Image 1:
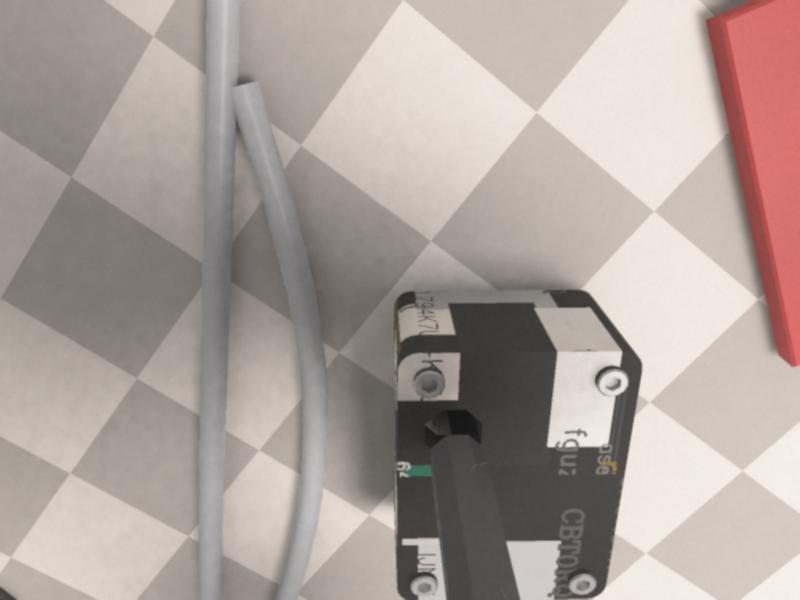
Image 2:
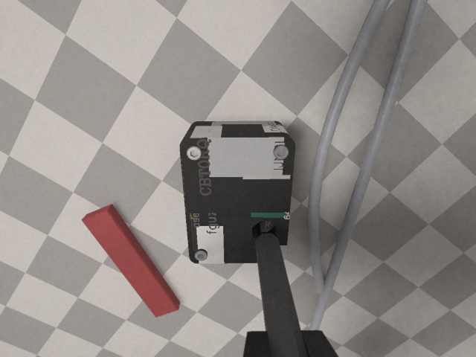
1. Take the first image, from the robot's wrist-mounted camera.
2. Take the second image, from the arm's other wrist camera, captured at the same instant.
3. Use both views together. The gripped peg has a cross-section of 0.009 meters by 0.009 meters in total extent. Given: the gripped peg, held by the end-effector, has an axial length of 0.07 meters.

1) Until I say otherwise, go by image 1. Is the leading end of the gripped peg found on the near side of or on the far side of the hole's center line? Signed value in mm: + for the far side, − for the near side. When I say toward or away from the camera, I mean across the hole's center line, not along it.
-0.3
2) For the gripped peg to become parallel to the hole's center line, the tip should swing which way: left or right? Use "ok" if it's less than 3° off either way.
ok
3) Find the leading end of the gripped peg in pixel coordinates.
x=456, y=457
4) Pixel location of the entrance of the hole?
x=453, y=434
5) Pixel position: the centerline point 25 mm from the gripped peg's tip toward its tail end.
x=476, y=568
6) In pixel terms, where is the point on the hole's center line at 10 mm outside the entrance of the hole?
x=459, y=468
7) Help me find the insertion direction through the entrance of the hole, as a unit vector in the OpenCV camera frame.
[-0.02, -0.39, 0.92]
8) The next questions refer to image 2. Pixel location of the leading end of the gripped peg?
x=266, y=242
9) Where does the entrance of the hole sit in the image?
x=264, y=231
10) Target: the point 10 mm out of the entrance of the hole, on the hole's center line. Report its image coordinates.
x=267, y=246
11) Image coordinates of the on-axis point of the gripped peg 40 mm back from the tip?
x=283, y=332
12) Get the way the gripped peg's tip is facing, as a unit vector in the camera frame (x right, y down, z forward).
[-0.02, -0.40, 0.92]
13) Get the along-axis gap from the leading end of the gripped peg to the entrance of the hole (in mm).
7.3 mm
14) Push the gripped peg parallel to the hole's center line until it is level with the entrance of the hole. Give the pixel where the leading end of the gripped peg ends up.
x=264, y=232
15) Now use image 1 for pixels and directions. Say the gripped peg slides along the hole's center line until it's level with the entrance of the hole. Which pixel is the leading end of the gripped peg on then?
x=452, y=432
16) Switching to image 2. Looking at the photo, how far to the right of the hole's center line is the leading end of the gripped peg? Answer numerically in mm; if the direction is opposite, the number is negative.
0.2
